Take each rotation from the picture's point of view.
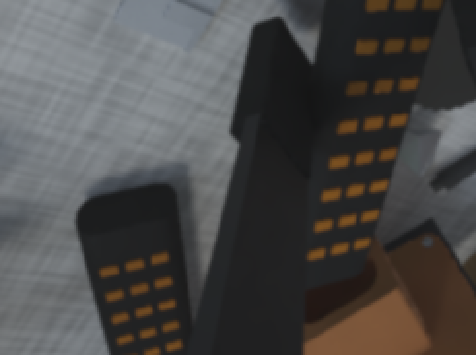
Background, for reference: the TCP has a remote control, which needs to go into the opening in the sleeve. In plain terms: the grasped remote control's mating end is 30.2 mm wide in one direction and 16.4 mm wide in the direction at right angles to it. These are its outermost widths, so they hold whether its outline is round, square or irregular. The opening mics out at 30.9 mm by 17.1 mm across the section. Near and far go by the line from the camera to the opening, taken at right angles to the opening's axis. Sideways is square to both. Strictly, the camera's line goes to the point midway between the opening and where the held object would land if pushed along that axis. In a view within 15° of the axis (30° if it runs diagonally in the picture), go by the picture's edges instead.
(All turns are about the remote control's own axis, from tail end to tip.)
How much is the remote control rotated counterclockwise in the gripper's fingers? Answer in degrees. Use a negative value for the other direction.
29
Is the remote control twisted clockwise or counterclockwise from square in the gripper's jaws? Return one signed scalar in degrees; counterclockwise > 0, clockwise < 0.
29
